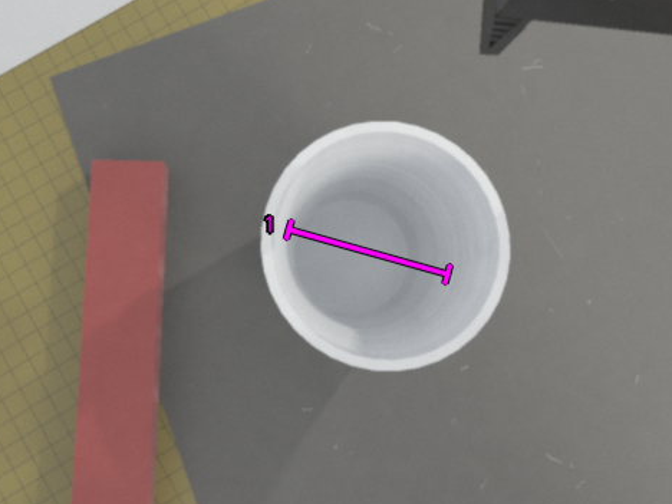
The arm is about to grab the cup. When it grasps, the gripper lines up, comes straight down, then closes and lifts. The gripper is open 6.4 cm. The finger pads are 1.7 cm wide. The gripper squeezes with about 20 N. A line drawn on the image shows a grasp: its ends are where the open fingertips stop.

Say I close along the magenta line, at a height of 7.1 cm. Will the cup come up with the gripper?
No.
